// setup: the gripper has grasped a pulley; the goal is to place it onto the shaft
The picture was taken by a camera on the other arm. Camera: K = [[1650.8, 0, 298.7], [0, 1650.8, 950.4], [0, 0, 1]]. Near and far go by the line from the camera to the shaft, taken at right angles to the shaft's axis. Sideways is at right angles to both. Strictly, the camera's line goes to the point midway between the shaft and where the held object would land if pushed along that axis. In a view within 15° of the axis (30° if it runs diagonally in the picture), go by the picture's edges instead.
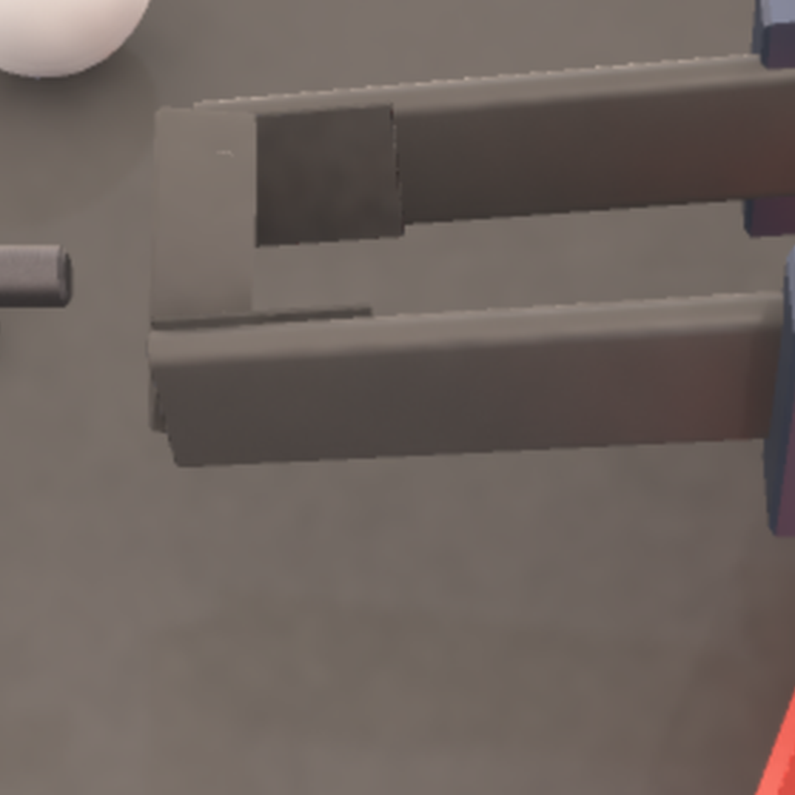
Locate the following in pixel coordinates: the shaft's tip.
(68, 277)
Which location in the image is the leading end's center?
(151, 274)
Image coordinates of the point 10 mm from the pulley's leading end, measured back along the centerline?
(218, 278)
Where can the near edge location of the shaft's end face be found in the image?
(64, 277)
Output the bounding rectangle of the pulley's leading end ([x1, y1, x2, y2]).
[147, 107, 156, 430]
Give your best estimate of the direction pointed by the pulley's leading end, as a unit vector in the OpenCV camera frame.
[-1.00, -0.03, -0.09]
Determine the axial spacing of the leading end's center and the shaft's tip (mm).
13.5 mm
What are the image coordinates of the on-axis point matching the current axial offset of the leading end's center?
(156, 276)
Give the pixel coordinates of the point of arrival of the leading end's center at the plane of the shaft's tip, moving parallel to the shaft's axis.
(61, 275)
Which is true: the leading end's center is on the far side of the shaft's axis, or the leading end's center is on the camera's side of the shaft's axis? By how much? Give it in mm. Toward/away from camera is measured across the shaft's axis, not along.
Can't tell exactly from this view: somewhere between 13.0 mm to the camera's side and 2.0 mm to the camera's side. A closer look or another angle would help.
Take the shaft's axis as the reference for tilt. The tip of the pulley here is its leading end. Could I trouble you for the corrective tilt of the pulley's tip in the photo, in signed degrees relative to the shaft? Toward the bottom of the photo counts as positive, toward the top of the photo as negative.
+3.9°
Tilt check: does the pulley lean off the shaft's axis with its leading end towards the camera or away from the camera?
Towards
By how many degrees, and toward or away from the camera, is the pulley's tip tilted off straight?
7.3 degrees, toward the camera.
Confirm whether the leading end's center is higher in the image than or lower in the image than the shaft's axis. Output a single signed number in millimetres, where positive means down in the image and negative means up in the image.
-0.3
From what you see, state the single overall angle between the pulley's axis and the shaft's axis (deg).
8.3°
